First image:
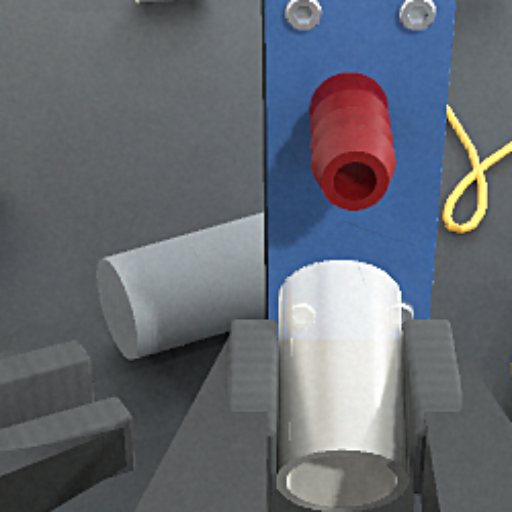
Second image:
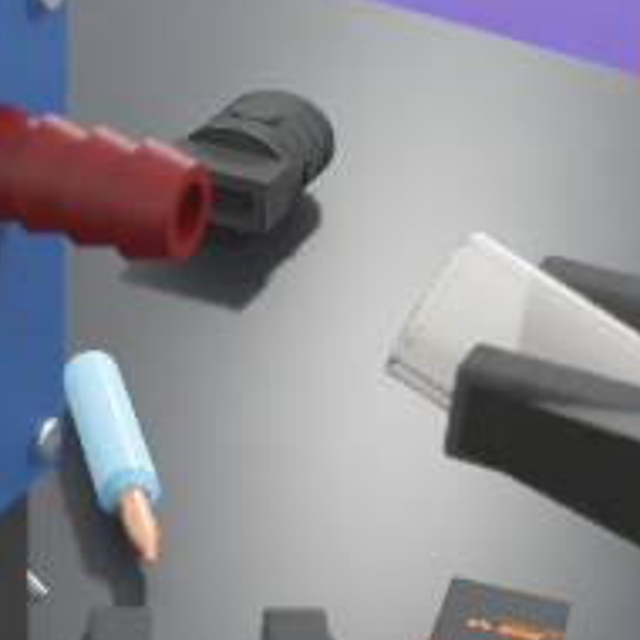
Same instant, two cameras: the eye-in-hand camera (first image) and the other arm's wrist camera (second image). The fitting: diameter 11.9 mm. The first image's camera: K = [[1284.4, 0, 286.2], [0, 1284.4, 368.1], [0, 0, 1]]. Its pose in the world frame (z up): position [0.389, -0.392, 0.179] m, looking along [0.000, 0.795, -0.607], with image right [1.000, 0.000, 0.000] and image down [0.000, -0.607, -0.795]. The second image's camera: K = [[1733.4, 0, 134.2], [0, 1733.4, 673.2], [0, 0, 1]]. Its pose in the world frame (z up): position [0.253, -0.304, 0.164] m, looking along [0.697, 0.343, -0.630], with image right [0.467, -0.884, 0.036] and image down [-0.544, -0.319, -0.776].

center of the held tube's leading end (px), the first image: [339, 295]
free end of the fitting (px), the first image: [355, 181]
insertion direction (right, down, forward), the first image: [0.00, -0.61, 0.79]
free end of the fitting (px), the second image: [189, 212]
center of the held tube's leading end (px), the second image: [429, 301]
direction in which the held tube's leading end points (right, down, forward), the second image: [-0.81, -0.57, 0.12]
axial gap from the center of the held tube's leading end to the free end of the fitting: 26 mm
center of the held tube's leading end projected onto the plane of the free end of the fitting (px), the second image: [175, 235]
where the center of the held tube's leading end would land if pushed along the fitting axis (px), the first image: [333, 189]
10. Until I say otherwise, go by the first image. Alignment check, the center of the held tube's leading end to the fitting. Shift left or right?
right
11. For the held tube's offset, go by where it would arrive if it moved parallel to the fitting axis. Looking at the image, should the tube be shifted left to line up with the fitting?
No
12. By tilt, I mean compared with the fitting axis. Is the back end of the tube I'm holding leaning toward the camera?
No.
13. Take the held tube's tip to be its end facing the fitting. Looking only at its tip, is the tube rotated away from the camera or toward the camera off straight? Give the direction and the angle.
Toward the camera, 20°
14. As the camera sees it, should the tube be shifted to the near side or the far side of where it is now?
the near side
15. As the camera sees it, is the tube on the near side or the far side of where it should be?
the far side
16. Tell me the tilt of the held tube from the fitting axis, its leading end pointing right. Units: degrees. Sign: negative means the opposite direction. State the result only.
2
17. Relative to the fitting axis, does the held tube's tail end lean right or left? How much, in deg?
left, 2 deg
